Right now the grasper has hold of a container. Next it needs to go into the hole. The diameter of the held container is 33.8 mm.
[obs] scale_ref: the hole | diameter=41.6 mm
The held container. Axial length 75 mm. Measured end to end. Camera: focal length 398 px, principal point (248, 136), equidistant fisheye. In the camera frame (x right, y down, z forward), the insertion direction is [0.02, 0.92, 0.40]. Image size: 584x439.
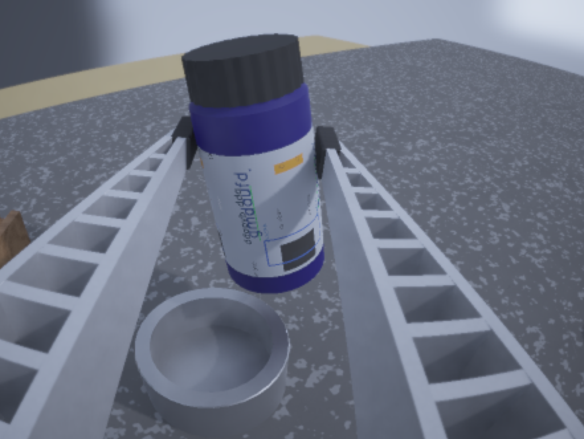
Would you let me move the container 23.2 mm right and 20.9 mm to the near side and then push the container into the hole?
Not yet. That move goes the wrong way. Swing the container's upper end 8.4° right, pivoting on its leading end. Shift the container 23.2 mm left and 20.9 mm to the near side. Then guide it straight in.
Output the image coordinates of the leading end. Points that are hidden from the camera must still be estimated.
(276, 263)
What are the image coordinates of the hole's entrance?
(210, 340)
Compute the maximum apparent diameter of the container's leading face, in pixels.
85 px
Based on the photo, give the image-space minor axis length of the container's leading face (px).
55 px
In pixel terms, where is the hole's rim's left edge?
(150, 339)
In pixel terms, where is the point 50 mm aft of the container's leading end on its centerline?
(254, 132)
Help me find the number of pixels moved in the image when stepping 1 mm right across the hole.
3.0
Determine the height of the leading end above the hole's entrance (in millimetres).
16.2 mm
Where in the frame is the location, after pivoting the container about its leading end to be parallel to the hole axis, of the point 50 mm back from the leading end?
(279, 130)
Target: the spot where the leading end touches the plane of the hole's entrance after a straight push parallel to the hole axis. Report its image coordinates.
(275, 295)
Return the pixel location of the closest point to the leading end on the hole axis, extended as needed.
(206, 309)
